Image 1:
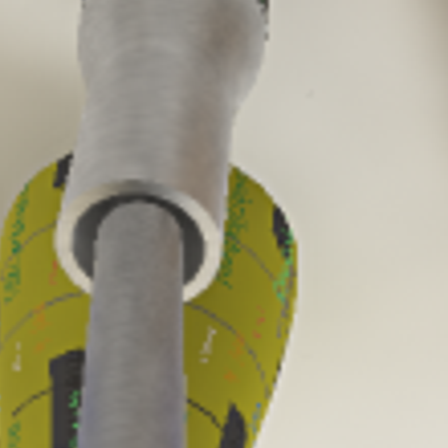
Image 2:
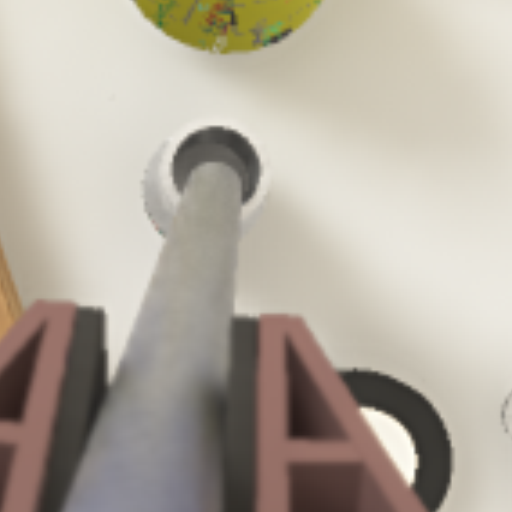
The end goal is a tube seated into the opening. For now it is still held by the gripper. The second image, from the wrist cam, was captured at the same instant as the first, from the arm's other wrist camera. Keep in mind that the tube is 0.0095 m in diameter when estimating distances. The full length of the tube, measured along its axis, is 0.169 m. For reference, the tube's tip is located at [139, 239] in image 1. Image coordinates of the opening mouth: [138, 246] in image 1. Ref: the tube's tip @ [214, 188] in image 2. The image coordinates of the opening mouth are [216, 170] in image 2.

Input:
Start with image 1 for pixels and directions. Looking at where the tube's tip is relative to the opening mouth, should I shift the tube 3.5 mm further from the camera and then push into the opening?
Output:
Not yet. Swing the tube's tail end 3° to the left and 12° further from the camera, pivoting on its tip. Then make that move, and guide it straight in.
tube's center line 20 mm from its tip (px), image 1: [136, 319]
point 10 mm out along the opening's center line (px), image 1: [129, 299]
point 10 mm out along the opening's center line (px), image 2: [219, 165]
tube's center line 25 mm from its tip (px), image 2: [209, 211]
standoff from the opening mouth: 3.3 mm
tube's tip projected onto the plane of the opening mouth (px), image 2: [213, 190]
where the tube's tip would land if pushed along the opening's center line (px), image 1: [142, 223]

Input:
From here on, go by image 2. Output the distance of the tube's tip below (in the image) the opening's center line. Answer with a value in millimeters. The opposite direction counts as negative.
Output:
3.5
